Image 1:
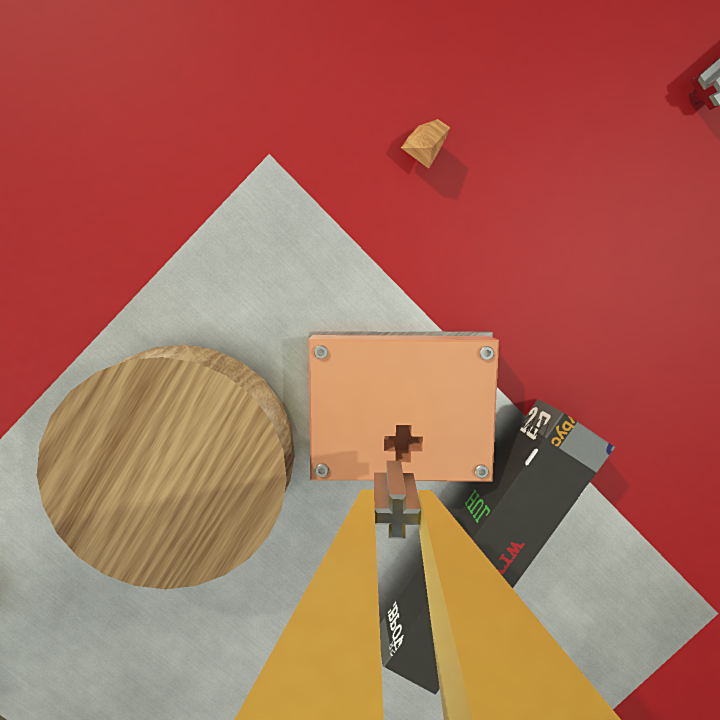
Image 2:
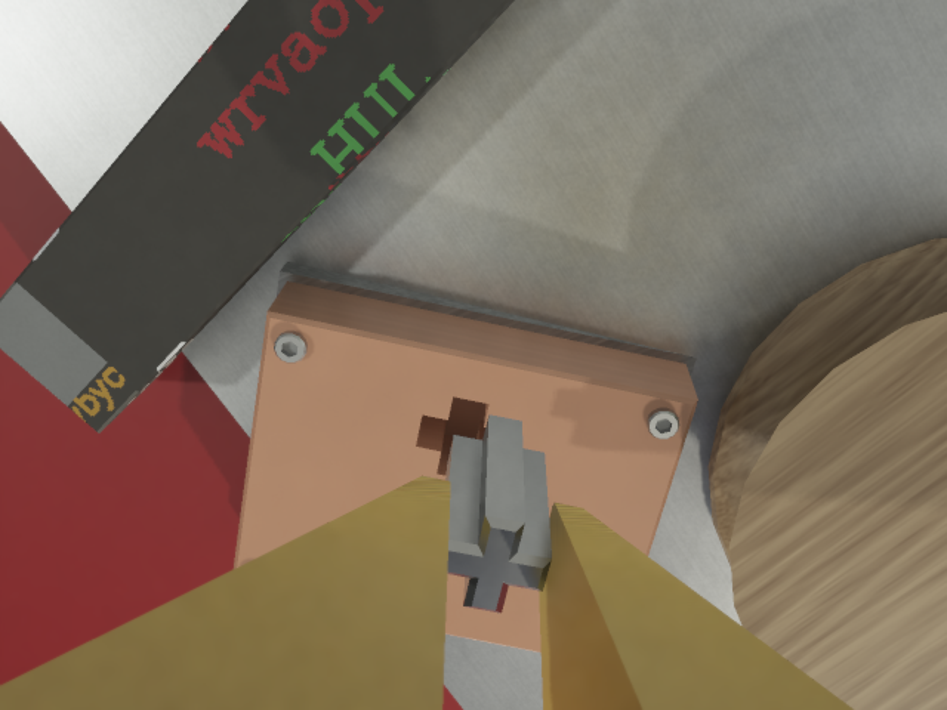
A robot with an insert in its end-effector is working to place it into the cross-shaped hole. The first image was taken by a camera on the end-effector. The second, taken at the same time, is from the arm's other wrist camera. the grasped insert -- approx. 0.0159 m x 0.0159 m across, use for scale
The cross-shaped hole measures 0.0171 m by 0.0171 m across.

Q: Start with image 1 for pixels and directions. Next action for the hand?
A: Shift the insert 7.1 mm right and 7.0 mm towards the camera. Then slide it straight in.
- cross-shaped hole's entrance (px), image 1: [403, 443]
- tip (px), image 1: [393, 478]
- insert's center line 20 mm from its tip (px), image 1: [395, 499]
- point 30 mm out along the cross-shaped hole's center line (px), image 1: [409, 468]
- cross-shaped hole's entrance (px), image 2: [462, 439]
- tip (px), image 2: [495, 455]
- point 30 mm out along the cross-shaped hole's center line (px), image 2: [451, 523]
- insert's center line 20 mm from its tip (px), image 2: [494, 516]
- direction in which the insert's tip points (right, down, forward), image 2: [0.02, -0.39, 0.92]
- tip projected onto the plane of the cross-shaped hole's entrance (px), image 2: [499, 407]
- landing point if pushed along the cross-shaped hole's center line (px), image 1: [390, 461]
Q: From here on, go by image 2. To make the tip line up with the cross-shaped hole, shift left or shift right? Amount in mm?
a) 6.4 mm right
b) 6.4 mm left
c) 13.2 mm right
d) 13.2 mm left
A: b
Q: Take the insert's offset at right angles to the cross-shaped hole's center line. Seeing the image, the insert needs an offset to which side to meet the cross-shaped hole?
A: The left
